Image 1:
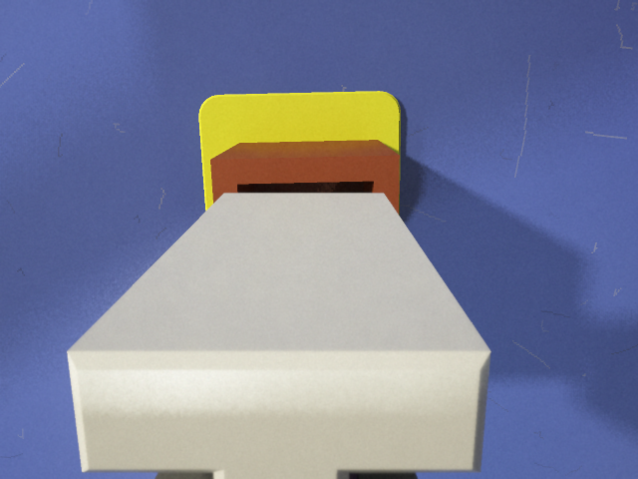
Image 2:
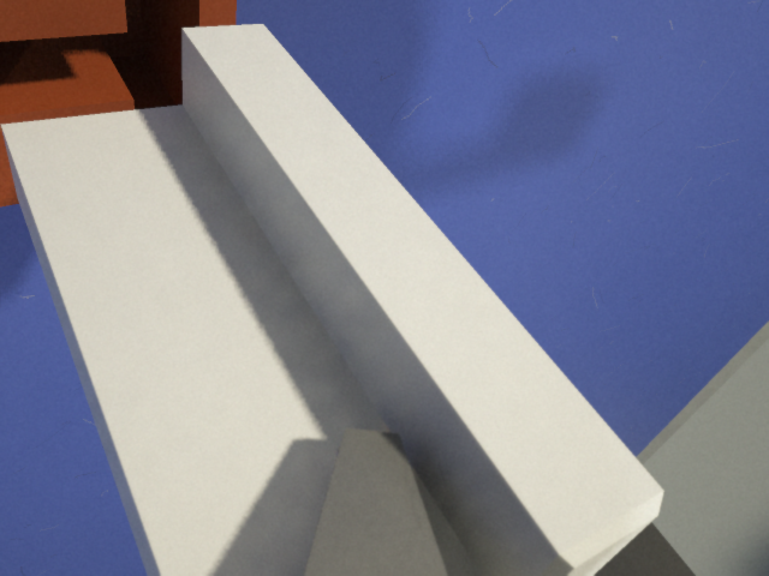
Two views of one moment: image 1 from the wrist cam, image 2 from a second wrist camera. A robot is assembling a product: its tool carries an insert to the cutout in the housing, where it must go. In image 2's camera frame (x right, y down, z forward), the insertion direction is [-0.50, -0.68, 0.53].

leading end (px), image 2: [140, 140]
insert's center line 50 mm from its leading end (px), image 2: [272, 382]
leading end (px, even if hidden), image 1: [304, 268]
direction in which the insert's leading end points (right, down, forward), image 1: [0.00, -0.25, 0.97]
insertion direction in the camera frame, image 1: [0.00, -0.25, 0.97]
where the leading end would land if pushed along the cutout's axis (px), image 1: [306, 244]
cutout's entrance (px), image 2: [94, 70]
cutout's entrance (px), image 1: [307, 248]
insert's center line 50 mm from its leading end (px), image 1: [296, 364]
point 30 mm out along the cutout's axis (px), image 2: [148, 173]
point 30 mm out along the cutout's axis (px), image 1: [304, 283]
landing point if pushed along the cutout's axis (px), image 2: [101, 69]
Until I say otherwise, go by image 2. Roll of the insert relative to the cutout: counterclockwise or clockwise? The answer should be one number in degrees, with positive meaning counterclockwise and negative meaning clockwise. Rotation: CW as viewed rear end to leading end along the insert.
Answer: -1
